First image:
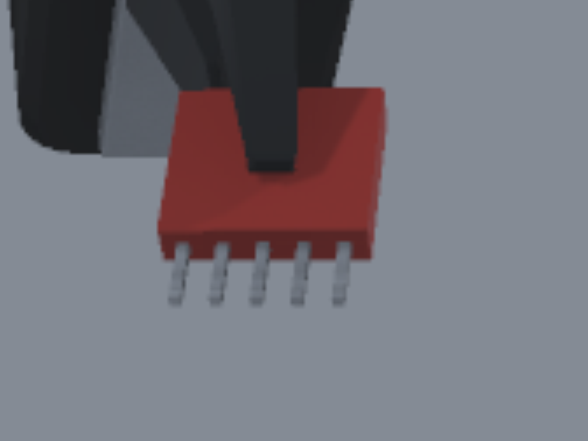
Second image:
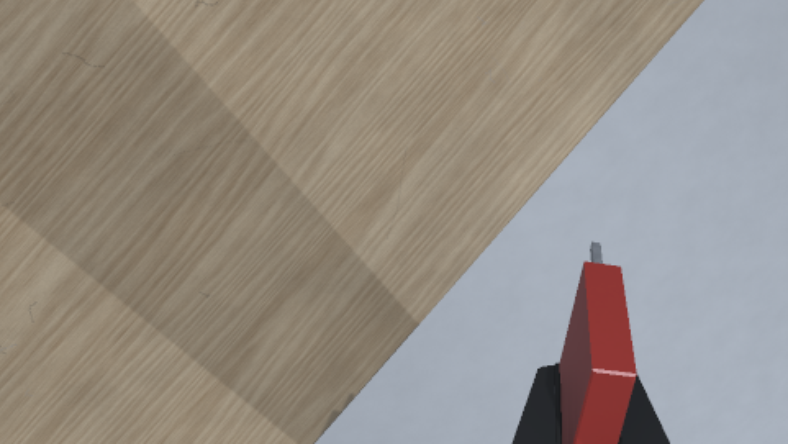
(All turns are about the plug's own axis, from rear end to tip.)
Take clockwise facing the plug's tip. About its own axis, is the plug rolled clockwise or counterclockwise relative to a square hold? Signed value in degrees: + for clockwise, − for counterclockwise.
-14.3

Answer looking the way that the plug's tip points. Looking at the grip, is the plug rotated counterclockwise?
no
